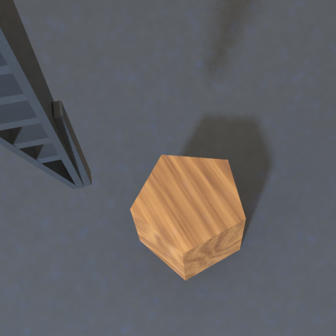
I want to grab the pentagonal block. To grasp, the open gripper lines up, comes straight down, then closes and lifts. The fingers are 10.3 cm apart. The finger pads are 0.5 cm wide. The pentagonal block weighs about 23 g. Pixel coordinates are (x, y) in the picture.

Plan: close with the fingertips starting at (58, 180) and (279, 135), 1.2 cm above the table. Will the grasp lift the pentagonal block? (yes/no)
no
